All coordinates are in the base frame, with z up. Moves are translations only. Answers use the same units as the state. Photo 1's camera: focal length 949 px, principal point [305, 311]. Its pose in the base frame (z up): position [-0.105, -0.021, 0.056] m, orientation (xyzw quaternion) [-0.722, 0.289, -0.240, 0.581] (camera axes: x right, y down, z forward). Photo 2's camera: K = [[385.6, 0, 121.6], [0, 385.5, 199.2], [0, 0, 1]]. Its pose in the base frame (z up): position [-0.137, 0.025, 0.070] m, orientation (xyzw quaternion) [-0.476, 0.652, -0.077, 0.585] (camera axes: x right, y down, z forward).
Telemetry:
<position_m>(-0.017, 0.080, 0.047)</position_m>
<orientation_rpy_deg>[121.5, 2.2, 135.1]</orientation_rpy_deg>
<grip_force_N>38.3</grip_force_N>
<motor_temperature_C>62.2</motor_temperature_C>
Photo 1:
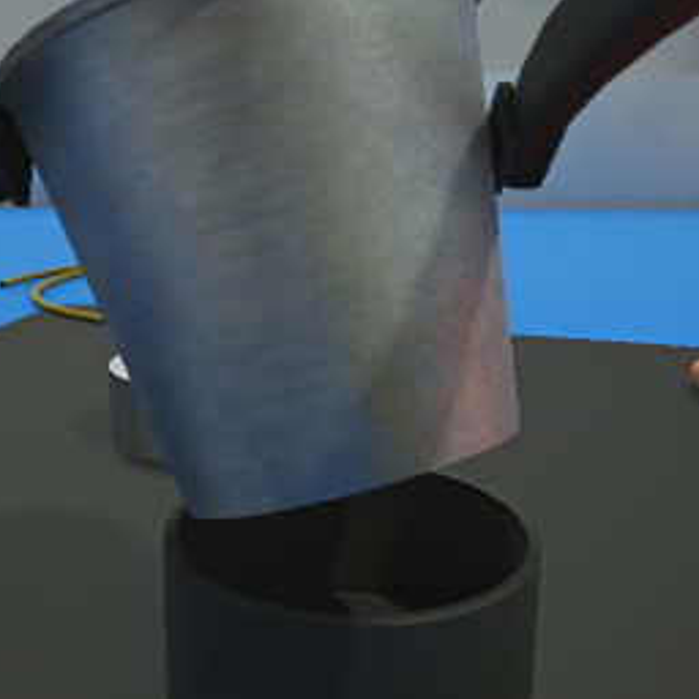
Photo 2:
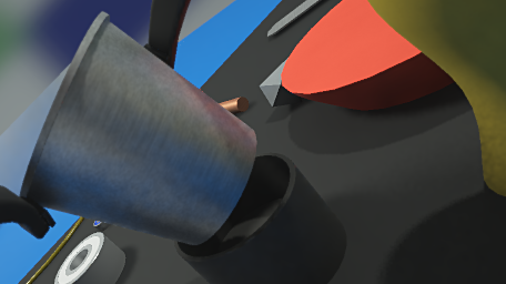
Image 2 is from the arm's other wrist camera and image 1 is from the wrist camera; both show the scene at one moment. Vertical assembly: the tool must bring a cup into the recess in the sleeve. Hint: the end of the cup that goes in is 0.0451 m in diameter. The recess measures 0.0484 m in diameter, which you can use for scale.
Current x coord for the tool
-0.017 m
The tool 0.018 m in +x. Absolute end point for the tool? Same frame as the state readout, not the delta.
(0.001, 0.080, 0.047)
